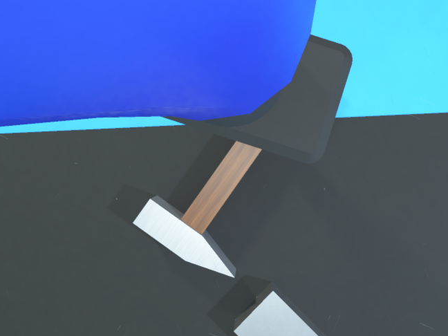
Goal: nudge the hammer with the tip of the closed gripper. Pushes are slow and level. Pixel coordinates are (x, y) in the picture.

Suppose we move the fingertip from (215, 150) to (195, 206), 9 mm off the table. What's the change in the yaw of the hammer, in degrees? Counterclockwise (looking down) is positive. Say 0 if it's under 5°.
-18
